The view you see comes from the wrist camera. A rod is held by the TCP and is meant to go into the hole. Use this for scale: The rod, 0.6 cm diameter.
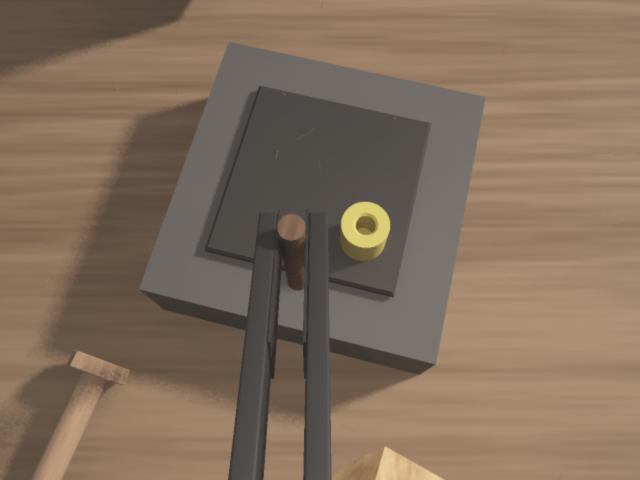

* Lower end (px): (297, 280)
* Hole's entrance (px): (365, 224)
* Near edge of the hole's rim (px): (365, 234)
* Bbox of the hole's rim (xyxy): [355, 214, 376, 234]
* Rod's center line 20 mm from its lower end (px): (295, 259)
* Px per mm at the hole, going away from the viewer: 3.1
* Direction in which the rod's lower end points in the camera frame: [0.00, 0.33, 0.94]
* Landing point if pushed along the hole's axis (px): (298, 284)
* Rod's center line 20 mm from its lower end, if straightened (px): (295, 260)
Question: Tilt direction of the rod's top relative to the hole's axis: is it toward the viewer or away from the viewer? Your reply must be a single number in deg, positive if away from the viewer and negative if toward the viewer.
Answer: 0
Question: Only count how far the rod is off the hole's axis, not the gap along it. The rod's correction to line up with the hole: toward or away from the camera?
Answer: Away
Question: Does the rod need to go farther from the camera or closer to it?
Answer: Farther from the camera, by 20 mm.
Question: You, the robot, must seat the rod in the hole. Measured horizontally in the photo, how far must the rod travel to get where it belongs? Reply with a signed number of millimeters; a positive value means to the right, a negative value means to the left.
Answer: +19 mm
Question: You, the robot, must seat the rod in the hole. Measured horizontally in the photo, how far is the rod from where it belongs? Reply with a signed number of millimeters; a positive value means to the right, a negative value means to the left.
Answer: -19 mm
